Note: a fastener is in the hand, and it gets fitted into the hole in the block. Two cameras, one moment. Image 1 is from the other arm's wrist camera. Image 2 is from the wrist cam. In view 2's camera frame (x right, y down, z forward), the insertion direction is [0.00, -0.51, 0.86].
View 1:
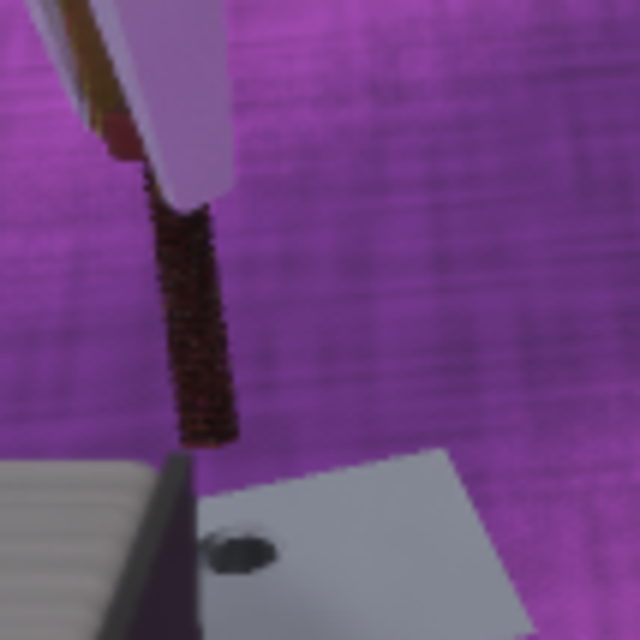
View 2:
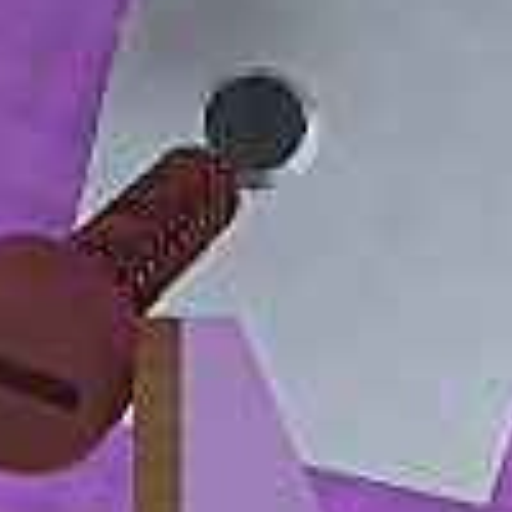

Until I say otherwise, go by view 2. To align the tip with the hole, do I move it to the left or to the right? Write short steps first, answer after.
Tip at (197, 190), hole at (254, 129)
Gap along the axis ≈ 10.4 mm
Pushed straight in, it lands at (203, 129)
Its miss has a component of 51.6 px to the left
Scale that way ≈ 15.12 px/mm
Offset = 51.6 / 15.12 = 3.4 mm
=> right
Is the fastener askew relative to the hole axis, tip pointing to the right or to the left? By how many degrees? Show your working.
Tip at (197, 190)
30 mm back along its center line: (20, 356)
If it were straight, that would be at (173, 427)
The difference has a component of 156.6 px to the left
At about 20.47 px/mm, that's 156.6 / 20.47 = 7.7 mm
Its tail end leans asin(7.7 / 30) = 15° that way, so its tip points to the right
=> 15° right
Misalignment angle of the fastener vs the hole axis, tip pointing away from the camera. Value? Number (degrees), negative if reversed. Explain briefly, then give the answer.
Tip at (197, 190)
30 mm back along its center line: (20, 356)
If it were straight, that would be at (173, 427)
The difference has a component of 48.6 px nearer to the camera
At about 17.96 px/mm, that's 48.6 / 17.96 = 2.7 mm
Its tail end leans asin(2.7 / 30) = 5° that way, so its tip points further from the camera
=> +5
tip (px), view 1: (210, 441)
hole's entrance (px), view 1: (240, 548)
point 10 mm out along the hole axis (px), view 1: (227, 460)
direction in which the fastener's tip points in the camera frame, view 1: [0.09, 0.94, 0.32]
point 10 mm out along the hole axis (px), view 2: (252, 187)
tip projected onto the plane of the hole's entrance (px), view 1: (223, 532)
